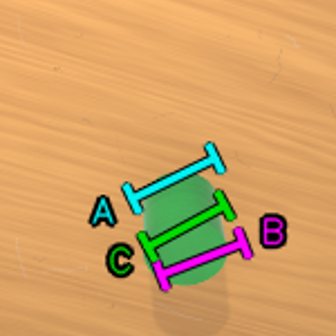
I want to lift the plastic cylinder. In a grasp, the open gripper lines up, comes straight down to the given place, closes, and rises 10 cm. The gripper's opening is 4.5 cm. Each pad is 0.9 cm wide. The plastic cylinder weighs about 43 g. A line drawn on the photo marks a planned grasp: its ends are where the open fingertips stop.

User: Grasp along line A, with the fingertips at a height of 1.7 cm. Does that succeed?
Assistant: No.
